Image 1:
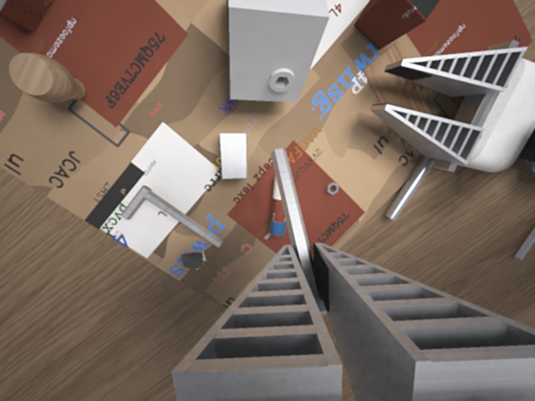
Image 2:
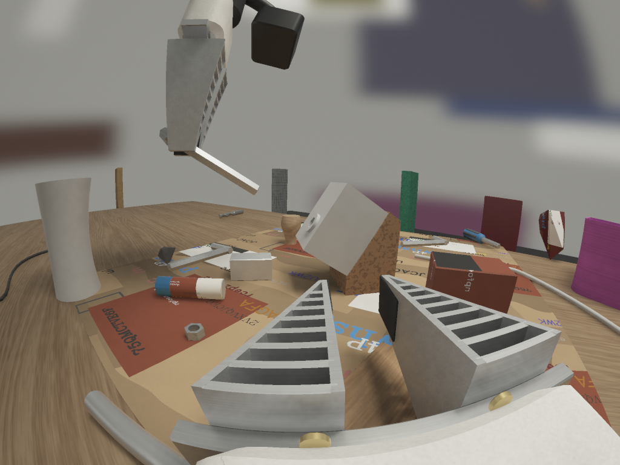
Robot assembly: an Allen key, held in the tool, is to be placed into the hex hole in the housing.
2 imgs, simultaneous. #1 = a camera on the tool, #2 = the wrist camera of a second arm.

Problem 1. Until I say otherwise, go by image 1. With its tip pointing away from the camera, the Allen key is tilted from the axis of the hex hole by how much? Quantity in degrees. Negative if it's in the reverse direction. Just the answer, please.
-2

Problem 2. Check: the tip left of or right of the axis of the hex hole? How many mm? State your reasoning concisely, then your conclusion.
Tip at (278, 151), hex hole at (282, 82)
Gap along the axis ≈ 43.6 mm
Pushed straight in, it lands at (272, 84)
Its miss has a component of 9.4 px left
Scale that way ≈ 1.74 px/mm
Offset = 9.4 / 1.74 = 5.4 mm
Answer: left, 5.4 mm

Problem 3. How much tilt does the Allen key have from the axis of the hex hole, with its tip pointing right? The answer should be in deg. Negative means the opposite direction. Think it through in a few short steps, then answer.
Tip at (278, 151)
50 mm back along its center line: (300, 245)
If it were straight, that would be at (285, 247)
The difference has a component of 14.9 px right
At about 2.16 px/mm, that's 14.9 / 2.16 = 6.9 mm
Its back end leans asin(6.9 / 50) = 8° that way, so its tip points left
Answer: -8

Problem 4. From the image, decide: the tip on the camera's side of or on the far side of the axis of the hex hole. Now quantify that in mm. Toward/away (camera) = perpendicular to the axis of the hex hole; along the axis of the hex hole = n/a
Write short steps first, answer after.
Image 1: tip at (278, 151), hex hole at (282, 82)
Image 2: tip at (256, 190), hex hole at (311, 222)
Let g be the gap along the axis, d the offset away from image 1's camera, and s the offset to the right in image 1
s ≈ -5.4 mm
In image 1 it looks 31.7 mm out along the axis: 0.71 g + 0.7 d + 0.02 s = 31.7
In image 2 it looks 43.6 mm out along the axis: 0.97 g - 0.05 d - 0.23 s = 43.6
Solving: g = 43.7 mm, d = 1.1 mm
Answer: far side, 1.1 mm
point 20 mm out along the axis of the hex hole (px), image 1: (284, 111)
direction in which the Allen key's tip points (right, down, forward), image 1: [-0.19, -0.94, 0.27]
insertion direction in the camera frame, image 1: [-0.05, -0.96, 0.29]
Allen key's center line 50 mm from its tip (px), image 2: (196, 153)
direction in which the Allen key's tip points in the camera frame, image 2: [0.78, 0.48, 0.39]
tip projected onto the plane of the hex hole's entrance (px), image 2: (308, 223)
